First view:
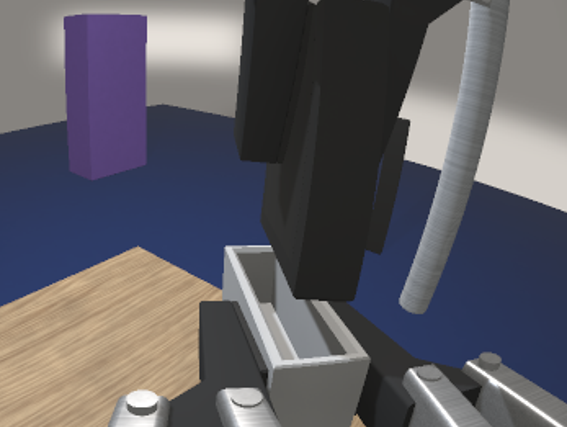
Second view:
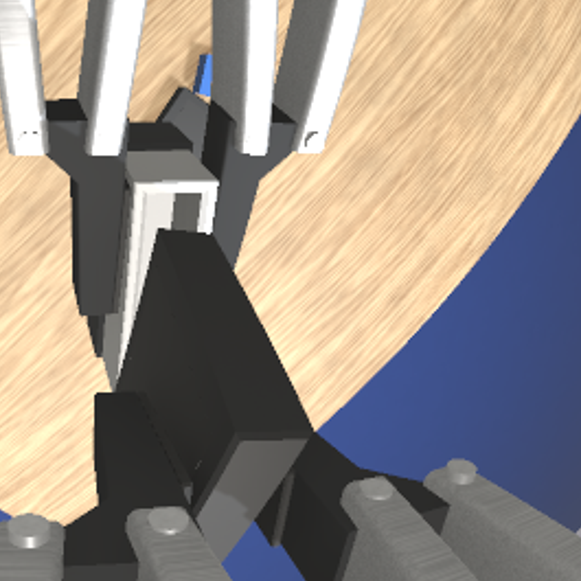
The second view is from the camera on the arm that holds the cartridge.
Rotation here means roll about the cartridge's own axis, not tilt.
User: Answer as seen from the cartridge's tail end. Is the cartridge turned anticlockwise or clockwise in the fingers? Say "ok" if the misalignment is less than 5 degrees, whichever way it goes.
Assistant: clockwise

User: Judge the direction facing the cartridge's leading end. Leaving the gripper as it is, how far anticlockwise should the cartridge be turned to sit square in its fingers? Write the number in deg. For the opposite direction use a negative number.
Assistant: -7

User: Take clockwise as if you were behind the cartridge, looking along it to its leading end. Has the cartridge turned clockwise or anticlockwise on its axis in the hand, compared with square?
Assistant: clockwise

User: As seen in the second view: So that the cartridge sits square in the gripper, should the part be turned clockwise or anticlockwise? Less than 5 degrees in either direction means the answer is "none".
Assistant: anticlockwise
